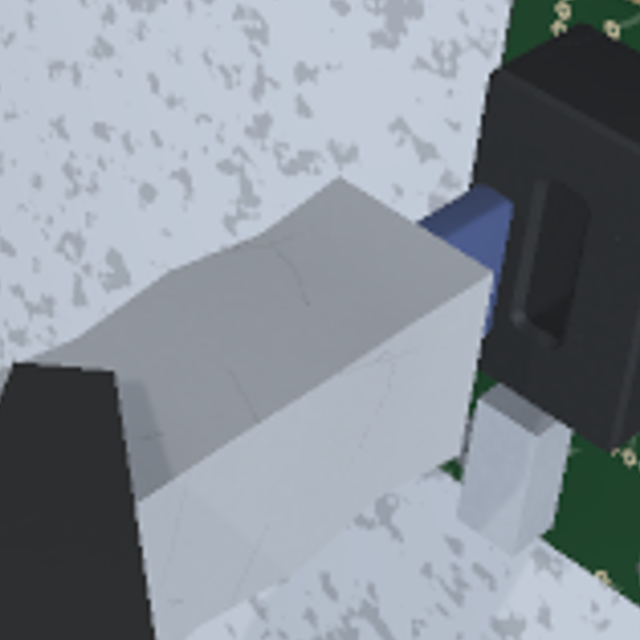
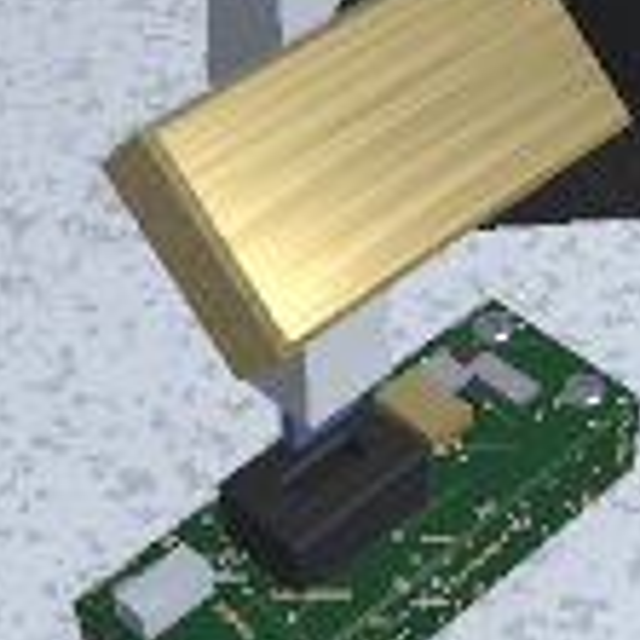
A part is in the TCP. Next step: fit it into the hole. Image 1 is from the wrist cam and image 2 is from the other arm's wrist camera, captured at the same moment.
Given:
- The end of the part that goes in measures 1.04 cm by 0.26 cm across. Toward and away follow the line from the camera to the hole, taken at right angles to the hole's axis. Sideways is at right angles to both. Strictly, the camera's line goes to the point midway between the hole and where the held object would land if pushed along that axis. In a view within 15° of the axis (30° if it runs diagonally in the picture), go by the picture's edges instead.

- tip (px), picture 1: (485, 259)
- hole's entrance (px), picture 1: (549, 263)
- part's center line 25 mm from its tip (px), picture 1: (202, 439)
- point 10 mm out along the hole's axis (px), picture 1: (450, 328)
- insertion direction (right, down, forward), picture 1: [0.67, -0.23, 0.71]
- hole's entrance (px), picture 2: (322, 464)
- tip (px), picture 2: (321, 422)
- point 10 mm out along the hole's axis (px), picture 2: (318, 407)
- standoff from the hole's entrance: 4.9 mm
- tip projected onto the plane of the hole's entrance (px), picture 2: (323, 449)
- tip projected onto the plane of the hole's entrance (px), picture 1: (532, 229)
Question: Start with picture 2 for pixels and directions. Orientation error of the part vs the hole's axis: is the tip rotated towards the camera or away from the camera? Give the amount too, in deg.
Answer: 0 degrees
